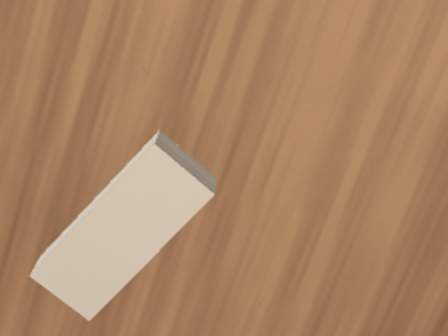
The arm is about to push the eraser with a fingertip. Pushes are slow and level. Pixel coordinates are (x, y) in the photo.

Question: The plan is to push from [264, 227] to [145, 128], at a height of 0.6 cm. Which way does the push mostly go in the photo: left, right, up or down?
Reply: left

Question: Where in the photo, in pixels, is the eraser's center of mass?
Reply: [124, 226]

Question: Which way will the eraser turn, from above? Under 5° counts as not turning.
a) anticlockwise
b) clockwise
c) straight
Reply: a
